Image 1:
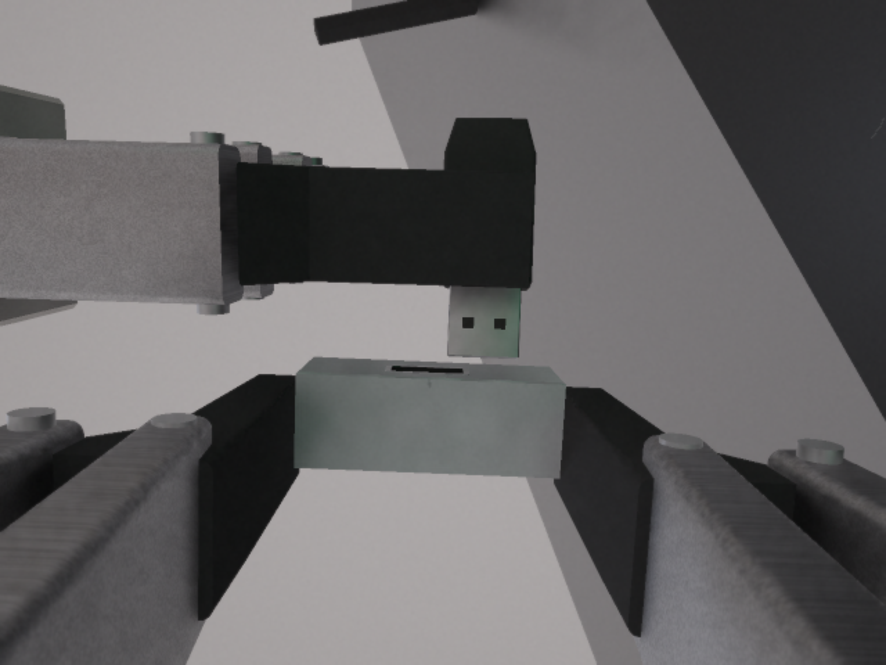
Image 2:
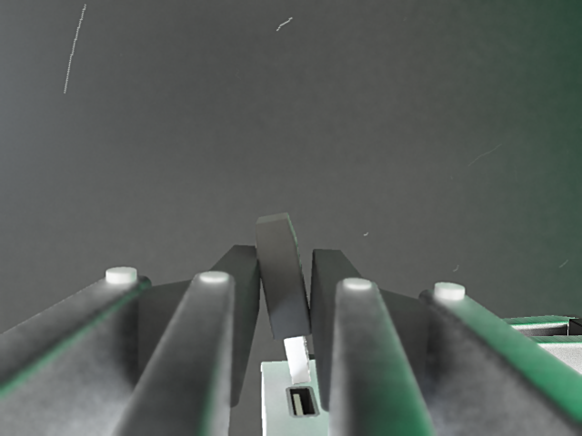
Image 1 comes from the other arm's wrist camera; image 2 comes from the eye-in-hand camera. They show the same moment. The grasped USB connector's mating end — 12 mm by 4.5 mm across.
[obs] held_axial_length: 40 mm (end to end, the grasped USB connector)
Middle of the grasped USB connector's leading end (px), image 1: [482, 357]
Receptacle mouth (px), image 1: [427, 369]
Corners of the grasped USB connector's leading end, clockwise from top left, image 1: [446, 356], [519, 359], [518, 359], [448, 356]
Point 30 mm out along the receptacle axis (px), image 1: [434, 191]
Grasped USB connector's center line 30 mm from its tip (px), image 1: [489, 182]
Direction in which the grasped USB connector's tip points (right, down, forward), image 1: [-0.04, 1.00, -0.04]
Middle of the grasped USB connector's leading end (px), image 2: [301, 372]
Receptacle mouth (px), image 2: [301, 401]
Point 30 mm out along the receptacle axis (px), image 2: [300, 274]
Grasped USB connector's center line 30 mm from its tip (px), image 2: [279, 257]
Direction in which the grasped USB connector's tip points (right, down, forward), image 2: [0.18, 0.98, 0.13]
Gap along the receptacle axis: 2.7 mm
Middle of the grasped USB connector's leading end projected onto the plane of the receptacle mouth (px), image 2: [301, 382]
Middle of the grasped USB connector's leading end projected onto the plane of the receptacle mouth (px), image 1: [482, 373]
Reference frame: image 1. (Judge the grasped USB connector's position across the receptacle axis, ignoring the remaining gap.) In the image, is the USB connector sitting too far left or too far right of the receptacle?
Right
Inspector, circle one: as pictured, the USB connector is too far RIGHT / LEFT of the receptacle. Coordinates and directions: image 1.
Right
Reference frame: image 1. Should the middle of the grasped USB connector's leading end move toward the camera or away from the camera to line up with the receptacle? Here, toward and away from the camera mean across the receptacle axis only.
Away
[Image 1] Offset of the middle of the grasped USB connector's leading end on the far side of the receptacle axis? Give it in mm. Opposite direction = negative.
-0.6
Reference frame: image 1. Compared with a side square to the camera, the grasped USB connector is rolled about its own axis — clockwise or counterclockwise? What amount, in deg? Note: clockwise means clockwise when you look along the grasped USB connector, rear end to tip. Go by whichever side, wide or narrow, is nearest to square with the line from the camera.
Clockwise, 1 deg
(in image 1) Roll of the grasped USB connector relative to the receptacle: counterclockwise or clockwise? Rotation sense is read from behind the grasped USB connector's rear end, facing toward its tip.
Clockwise
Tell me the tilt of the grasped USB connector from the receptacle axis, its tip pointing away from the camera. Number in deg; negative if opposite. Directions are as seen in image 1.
-10
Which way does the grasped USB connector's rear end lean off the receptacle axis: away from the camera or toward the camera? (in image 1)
Away
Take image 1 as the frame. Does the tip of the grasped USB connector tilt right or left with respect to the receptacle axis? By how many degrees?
0 deg
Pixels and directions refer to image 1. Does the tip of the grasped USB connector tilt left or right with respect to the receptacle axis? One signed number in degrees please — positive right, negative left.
0
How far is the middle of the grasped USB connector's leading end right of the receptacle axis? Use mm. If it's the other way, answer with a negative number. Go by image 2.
0.0
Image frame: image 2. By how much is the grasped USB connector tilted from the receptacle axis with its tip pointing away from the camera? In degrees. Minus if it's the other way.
1
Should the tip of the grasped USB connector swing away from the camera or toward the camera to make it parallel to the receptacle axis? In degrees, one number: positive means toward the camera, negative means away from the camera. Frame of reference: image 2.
1
